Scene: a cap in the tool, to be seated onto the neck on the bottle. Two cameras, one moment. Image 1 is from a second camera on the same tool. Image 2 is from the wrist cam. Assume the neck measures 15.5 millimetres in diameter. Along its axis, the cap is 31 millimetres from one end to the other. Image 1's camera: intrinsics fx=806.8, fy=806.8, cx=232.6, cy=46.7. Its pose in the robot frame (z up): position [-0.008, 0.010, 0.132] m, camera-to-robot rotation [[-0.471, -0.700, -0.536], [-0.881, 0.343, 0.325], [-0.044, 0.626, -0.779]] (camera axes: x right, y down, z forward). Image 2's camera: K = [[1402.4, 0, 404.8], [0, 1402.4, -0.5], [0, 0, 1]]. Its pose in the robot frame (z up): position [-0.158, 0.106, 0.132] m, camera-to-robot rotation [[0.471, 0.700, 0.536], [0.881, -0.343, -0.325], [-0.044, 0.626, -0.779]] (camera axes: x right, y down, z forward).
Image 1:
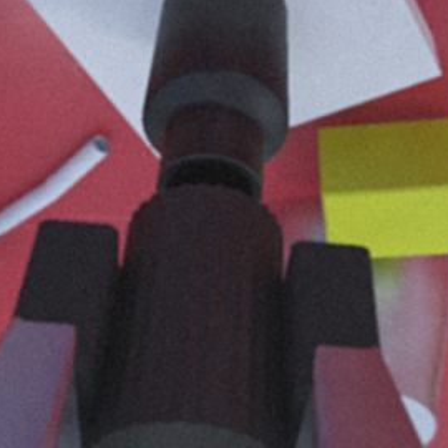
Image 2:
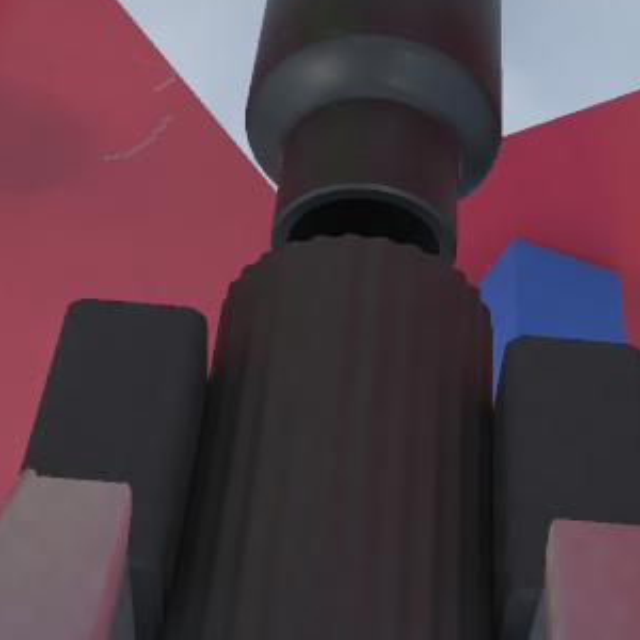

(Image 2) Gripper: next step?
It's lined up and straight, so guide it straight on.
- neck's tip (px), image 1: (209, 193)
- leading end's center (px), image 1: (205, 236)
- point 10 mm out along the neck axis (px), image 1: (204, 250)
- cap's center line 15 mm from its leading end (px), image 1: (196, 335)
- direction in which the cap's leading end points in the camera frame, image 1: [0.04, -0.63, 0.78]
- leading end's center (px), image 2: (356, 325)
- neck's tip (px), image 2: (363, 251)
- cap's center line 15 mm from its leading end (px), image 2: (341, 498)
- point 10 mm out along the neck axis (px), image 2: (354, 350)
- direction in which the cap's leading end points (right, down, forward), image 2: [0.04, -0.63, 0.78]
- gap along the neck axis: 8 mm
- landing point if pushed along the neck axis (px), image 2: (363, 251)
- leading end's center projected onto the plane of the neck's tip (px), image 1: (209, 193)
